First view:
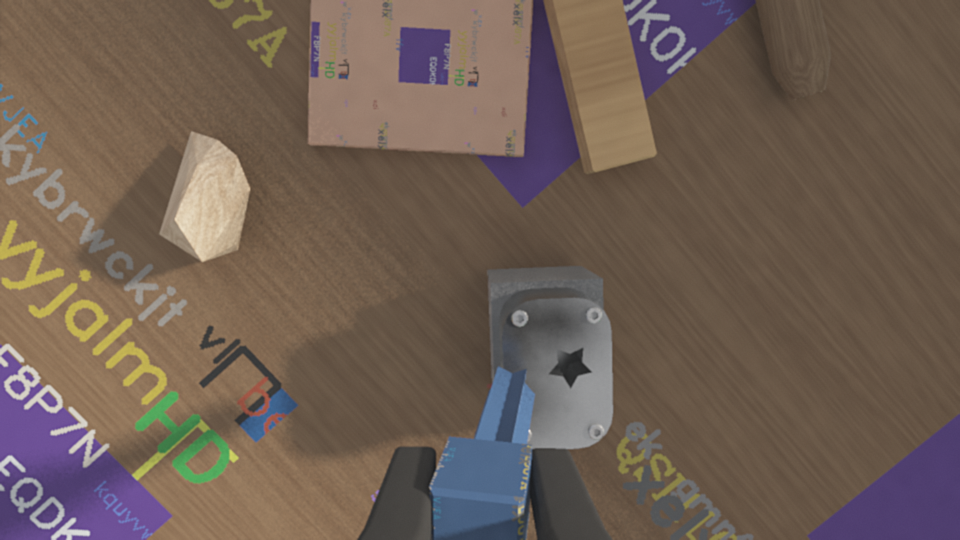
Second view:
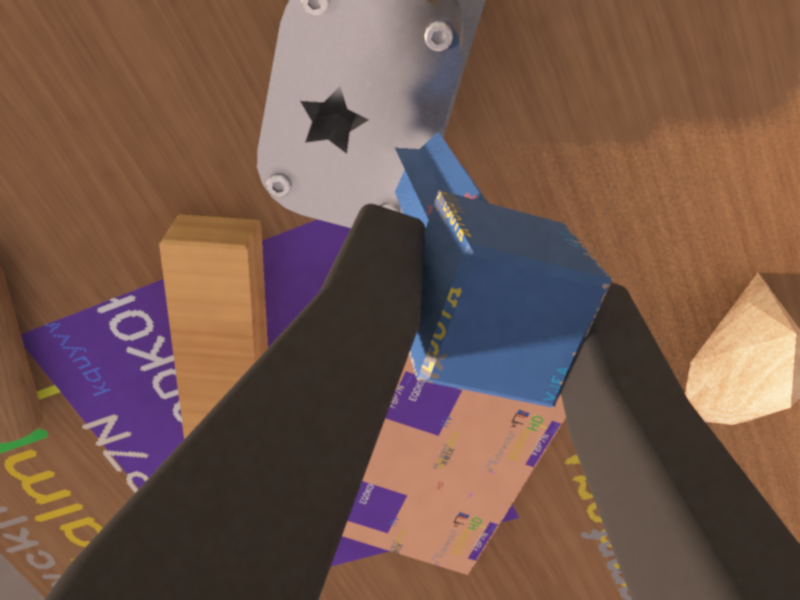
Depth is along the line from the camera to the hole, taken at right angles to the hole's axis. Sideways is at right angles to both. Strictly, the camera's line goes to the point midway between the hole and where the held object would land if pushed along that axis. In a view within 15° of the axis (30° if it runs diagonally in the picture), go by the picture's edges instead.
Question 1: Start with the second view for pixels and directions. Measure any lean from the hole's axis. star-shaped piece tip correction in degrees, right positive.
10.3
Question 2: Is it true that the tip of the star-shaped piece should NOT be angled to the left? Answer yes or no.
yes
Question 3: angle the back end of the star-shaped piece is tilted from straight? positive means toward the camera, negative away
+8.8°
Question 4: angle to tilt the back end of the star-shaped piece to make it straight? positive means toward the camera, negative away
-8.8°
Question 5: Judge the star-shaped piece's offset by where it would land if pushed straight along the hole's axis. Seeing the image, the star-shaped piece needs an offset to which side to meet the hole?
The left
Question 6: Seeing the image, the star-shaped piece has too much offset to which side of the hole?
The right
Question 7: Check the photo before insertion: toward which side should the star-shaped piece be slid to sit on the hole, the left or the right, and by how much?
The left, 18.8 mm
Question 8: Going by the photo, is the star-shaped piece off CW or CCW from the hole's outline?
It's off 3.5° CW.
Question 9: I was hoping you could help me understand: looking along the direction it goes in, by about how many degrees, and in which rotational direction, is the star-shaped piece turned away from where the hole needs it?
3.5° clockwise
